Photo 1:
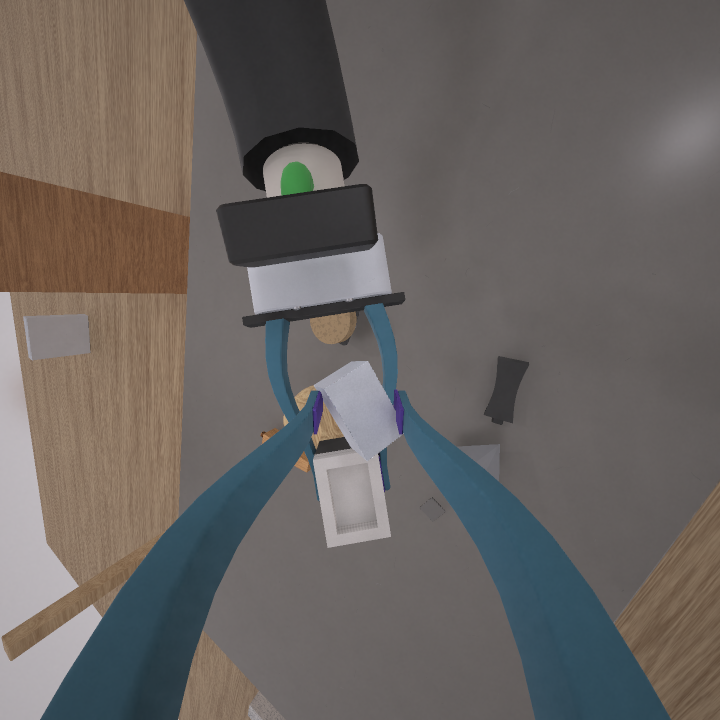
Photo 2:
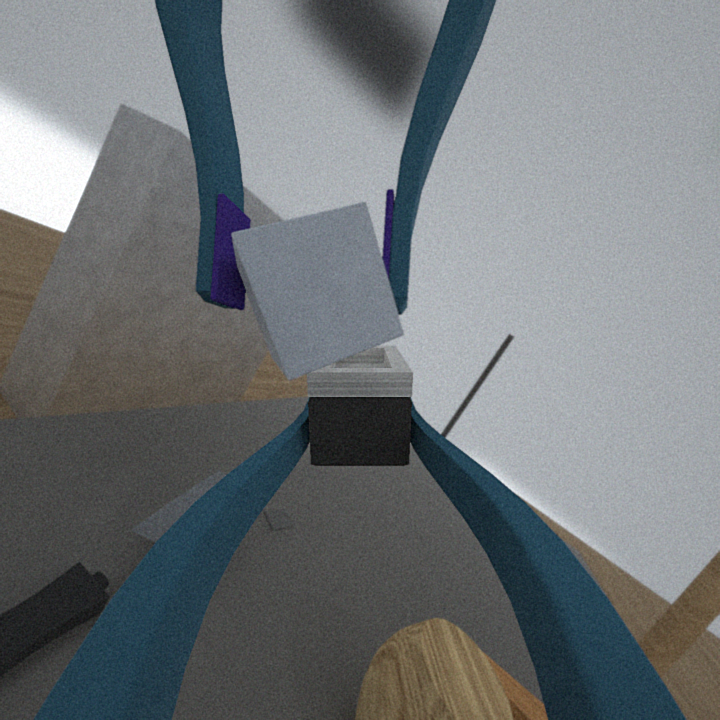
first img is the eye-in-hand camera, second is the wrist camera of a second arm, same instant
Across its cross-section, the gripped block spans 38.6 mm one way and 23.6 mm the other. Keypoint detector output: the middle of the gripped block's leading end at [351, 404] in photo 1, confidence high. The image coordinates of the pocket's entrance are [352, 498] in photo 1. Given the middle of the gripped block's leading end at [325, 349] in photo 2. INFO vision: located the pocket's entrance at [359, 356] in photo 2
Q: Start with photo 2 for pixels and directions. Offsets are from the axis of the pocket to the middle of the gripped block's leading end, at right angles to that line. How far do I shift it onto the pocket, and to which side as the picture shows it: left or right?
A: 11 mm to the right
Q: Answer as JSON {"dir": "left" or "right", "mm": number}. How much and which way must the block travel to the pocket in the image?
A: {"dir": "right", "mm": 11}
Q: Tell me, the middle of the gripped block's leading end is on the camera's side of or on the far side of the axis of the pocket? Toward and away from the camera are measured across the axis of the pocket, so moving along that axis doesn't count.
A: camera's side
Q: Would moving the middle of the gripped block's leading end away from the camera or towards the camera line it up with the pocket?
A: away
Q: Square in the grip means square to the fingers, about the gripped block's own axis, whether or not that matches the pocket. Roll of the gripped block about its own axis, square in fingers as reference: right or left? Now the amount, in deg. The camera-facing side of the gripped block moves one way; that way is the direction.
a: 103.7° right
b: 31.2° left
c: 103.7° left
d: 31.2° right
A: d
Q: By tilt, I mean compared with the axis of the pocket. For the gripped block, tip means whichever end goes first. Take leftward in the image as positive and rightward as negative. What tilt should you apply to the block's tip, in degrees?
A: 17.7°
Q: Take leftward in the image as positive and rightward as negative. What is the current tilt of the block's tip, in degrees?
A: -17.7°
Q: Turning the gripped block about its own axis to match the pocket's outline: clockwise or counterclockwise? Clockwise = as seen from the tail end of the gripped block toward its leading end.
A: clockwise
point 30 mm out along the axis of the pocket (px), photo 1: [352, 529]
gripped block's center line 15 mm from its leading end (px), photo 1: [360, 408]
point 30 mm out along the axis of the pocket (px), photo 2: [359, 286]
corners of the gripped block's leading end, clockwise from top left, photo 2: [272, 358], [344, 331], [404, 335], [288, 381]
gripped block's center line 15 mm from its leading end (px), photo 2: [303, 289]
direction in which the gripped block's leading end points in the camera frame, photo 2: [0.30, 0.93, 0.22]
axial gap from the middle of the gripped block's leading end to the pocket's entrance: 15 mm
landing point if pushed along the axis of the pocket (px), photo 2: [326, 405]
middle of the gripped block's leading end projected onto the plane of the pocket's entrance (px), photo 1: [351, 399]
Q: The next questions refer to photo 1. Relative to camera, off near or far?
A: Near
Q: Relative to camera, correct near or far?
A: Far
